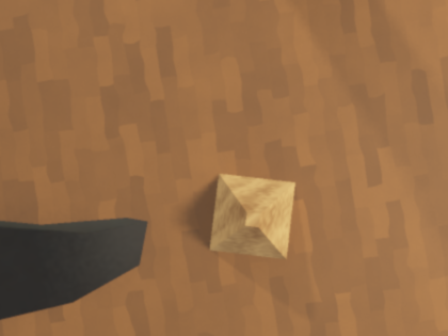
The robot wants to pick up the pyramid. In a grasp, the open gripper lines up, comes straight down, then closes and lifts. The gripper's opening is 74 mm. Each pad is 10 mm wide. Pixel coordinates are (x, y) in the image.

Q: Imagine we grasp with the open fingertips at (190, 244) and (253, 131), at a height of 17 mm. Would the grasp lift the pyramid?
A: No
